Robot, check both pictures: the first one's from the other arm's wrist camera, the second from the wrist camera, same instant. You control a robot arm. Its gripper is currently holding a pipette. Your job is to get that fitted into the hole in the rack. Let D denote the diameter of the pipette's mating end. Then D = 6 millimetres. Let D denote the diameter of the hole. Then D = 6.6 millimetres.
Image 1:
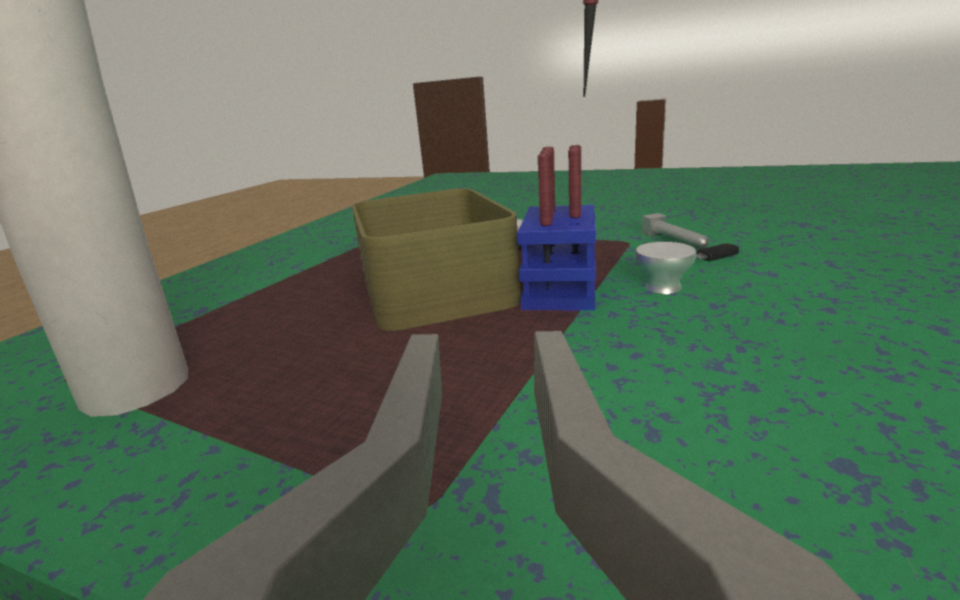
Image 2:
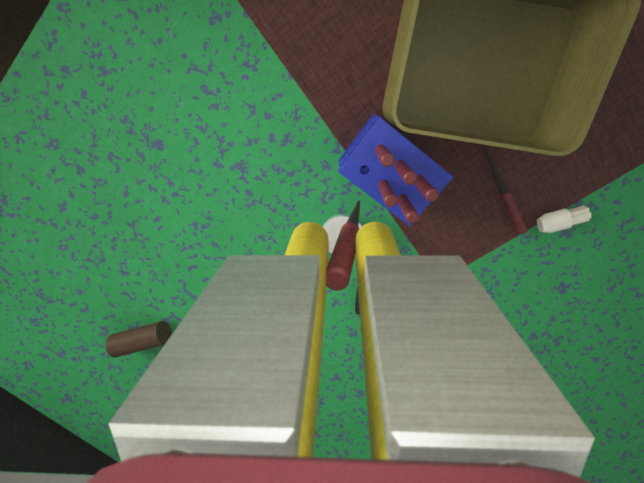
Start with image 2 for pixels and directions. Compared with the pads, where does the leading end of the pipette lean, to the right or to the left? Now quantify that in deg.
7° right
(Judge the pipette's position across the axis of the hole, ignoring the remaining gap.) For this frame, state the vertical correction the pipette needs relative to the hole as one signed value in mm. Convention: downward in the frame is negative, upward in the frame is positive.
+2.1 mm
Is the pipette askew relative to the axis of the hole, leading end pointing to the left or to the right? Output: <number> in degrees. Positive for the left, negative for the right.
-7
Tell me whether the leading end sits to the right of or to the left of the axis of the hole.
Left
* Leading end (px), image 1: (584, 97)
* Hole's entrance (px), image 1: (574, 224)
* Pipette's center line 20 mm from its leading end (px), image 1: (587, 56)
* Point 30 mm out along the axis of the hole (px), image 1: (574, 173)
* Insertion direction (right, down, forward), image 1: [0.08, 0.92, 0.37]
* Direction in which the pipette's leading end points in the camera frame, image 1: [0.03, 0.88, 0.47]
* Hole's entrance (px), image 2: (364, 169)
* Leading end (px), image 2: (359, 201)
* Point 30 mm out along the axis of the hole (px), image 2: (367, 179)
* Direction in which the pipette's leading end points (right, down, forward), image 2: [0.18, -0.38, 0.91]
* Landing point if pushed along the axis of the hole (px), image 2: (354, 172)
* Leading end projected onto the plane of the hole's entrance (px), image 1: (584, 225)
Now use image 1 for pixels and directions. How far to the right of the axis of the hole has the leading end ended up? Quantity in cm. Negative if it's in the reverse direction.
0.57
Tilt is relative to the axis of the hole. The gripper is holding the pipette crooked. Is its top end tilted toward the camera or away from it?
toward
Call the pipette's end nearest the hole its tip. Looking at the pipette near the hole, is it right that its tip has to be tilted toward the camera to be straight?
Yes
